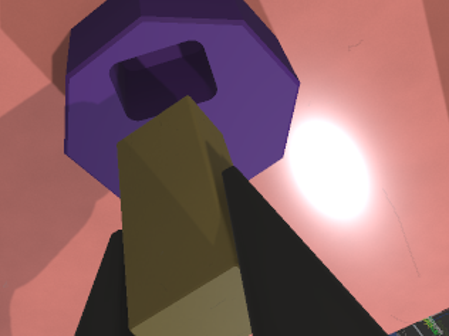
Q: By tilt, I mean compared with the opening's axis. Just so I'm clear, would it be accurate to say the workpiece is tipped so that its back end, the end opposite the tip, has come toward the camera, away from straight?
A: Yes
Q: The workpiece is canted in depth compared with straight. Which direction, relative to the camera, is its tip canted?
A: Away from the camera
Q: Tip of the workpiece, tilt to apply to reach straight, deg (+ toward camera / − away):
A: 3.4°
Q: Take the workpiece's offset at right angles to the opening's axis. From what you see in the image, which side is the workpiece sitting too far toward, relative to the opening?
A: The left
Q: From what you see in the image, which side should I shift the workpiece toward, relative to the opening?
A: The right
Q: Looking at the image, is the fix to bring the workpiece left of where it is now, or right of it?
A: The fix is to bring it right.
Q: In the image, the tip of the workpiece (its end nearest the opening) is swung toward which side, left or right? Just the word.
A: left
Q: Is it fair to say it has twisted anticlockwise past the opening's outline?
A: Yes
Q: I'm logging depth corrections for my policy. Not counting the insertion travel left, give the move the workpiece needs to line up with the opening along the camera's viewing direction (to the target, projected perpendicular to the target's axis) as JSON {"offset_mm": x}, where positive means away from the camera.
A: {"offset_mm": 2.8}
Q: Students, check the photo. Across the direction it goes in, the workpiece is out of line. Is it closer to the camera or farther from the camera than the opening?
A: Closer
